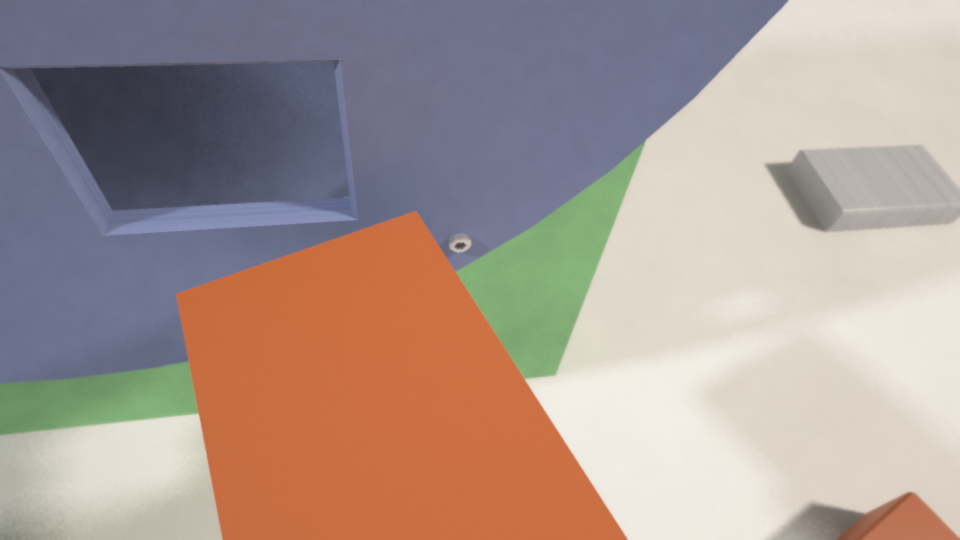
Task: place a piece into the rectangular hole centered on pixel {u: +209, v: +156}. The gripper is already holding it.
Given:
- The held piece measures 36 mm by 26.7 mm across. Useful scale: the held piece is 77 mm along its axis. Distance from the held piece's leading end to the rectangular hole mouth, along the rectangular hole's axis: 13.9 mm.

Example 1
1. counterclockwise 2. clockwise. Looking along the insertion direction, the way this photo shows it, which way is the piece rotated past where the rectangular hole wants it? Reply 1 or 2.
1
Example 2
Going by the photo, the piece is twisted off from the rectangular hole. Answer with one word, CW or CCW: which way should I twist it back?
CW
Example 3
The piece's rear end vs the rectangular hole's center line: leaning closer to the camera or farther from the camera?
closer
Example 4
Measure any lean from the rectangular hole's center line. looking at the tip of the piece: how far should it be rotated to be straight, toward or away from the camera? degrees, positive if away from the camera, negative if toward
-12°
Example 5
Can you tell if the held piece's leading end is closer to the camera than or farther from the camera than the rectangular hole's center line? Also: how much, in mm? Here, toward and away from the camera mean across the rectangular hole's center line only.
16.7 mm farther
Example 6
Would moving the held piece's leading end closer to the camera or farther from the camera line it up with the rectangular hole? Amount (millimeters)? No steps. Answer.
16.7 mm closer
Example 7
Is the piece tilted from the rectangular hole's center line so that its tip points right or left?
left
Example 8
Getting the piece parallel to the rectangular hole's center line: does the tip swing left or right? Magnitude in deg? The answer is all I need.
14° right
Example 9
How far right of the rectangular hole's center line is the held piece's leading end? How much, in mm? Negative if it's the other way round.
+17.8
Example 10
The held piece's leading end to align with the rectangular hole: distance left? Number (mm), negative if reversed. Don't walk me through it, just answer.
+17.8
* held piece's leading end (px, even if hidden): (321, 303)
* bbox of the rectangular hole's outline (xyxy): [10, 66, 351, 231]
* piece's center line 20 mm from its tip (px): (360, 397)
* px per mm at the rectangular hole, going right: 7.4
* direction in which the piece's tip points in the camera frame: [-0.44, -0.64, 0.63]
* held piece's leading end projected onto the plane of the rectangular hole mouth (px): (321, 238)
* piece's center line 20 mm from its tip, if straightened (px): (322, 417)
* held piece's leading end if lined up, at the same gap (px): (198, 227)
